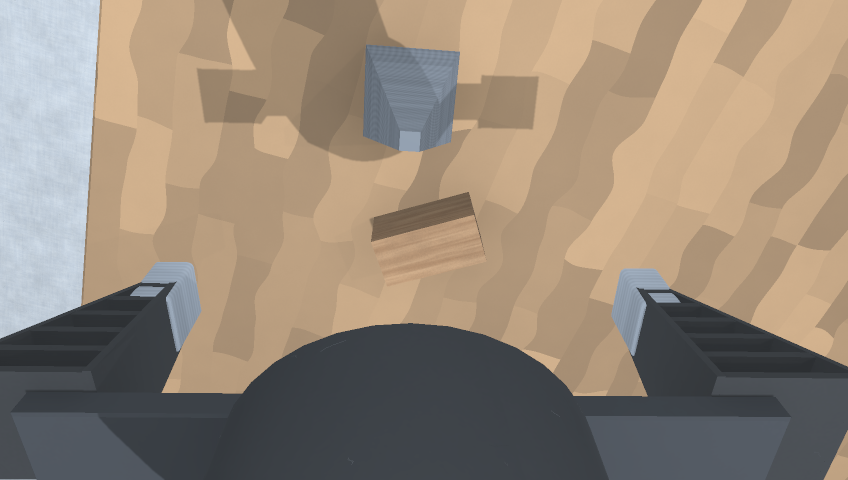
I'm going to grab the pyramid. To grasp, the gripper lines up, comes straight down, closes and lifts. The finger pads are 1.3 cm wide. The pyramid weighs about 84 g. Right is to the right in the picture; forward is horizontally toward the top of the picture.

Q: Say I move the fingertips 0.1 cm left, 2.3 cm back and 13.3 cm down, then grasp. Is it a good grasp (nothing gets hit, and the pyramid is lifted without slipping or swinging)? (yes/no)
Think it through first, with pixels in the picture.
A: Open fingertips: (293, 182) and (520, 186)
Their height above the table: 7.2 cm
Way in: clear.
Between the pads: nothing. They close 1.1 cm to the side of it.
Answer: no
